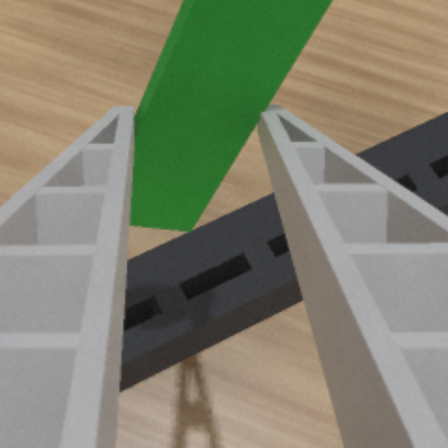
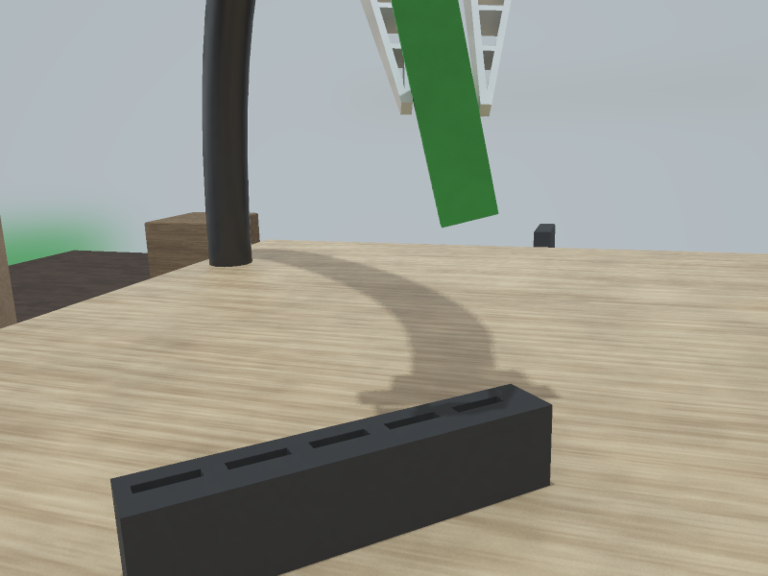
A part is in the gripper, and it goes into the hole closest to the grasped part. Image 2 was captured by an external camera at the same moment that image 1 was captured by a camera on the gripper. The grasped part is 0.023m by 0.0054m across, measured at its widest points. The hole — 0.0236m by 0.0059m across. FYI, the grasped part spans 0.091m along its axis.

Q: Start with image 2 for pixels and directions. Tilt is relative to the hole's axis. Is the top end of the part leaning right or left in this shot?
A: Left.
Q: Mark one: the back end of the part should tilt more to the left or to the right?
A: right
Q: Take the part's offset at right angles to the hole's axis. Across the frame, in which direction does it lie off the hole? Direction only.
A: left
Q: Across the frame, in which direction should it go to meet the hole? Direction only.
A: right
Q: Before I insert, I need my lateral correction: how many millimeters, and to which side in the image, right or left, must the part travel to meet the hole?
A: 4 mm, right
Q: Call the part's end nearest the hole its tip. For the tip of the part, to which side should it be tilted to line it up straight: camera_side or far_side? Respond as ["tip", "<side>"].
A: ["tip", "camera_side"]
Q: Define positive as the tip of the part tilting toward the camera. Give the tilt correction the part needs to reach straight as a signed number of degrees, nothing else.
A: 8
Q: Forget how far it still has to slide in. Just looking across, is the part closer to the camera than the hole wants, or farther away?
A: closer
